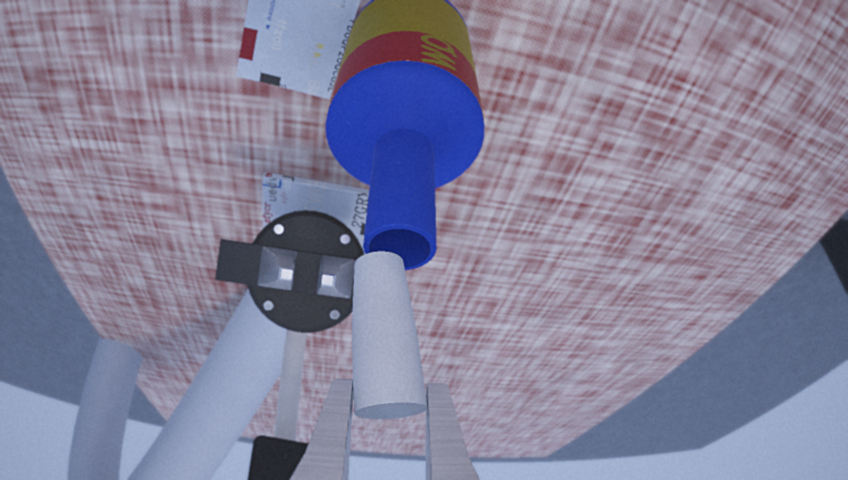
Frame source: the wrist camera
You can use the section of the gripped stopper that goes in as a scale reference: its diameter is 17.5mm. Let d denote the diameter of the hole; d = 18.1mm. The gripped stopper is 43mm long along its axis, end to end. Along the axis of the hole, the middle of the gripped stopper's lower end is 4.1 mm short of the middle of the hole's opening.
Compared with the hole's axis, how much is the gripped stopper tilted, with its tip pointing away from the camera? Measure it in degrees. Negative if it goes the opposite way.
-6.5
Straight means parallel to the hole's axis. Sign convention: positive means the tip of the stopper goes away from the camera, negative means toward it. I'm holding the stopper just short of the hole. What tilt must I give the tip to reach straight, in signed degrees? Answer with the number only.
6.5
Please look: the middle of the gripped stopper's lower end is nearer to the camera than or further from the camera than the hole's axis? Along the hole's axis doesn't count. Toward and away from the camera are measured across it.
Further
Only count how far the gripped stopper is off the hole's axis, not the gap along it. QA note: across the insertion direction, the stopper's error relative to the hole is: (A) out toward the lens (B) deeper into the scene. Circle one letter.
B
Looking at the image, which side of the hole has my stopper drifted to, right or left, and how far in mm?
Left, 5.8 mm
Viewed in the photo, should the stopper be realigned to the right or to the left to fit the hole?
Right
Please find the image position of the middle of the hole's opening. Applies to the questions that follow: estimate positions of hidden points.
[399, 249]
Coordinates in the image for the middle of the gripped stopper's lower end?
[379, 264]
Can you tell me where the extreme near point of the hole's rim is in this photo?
[401, 228]
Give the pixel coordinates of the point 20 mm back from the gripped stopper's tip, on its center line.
[383, 327]
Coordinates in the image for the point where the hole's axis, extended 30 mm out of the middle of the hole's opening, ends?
[396, 340]
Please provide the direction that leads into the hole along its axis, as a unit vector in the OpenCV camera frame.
[0.00, -0.76, 0.65]
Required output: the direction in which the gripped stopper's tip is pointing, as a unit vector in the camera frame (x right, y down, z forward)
[-0.11, -0.83, 0.54]
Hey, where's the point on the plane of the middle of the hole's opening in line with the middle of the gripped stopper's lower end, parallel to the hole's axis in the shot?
[379, 253]
